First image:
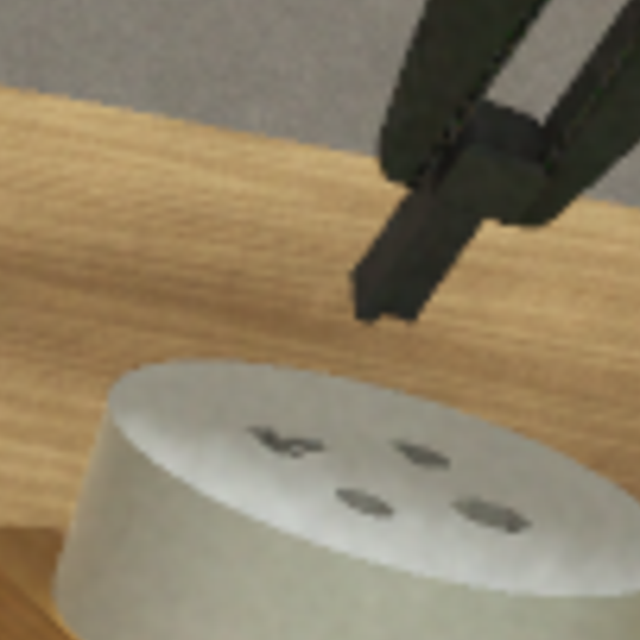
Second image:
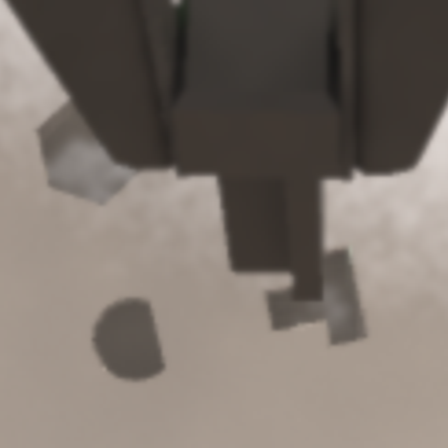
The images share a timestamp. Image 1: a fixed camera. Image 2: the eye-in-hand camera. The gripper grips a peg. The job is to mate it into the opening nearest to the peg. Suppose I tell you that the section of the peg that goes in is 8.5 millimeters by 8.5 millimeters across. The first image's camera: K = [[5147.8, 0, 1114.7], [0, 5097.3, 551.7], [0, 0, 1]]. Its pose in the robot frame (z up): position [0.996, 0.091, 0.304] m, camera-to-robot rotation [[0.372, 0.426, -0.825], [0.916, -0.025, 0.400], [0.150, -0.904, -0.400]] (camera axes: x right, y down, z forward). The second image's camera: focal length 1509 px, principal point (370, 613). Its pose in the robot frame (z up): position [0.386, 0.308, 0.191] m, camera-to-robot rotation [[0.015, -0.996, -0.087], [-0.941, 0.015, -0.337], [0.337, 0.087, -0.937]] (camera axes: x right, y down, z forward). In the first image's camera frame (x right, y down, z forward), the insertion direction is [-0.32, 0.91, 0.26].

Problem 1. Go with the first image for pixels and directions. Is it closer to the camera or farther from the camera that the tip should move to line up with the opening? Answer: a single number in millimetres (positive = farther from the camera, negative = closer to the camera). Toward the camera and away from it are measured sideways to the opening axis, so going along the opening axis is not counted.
0
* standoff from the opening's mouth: 21 mm
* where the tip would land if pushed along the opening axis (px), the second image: (264, 277)
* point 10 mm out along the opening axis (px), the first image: (314, 371)
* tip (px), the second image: (277, 258)
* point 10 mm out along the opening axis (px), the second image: (322, 295)

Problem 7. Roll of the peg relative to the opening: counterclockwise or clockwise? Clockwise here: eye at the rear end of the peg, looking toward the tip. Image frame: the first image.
clockwise

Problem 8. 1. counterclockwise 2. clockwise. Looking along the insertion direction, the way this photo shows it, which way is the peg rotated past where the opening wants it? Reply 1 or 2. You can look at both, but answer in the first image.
2
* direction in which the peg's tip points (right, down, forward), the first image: [-0.54, 0.66, 0.52]
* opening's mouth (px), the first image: (292, 442)
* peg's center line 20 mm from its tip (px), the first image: (456, 199)

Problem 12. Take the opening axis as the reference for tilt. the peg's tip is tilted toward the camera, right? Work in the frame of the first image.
no
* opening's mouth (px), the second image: (313, 301)
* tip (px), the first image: (382, 306)
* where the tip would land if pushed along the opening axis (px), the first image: (335, 456)
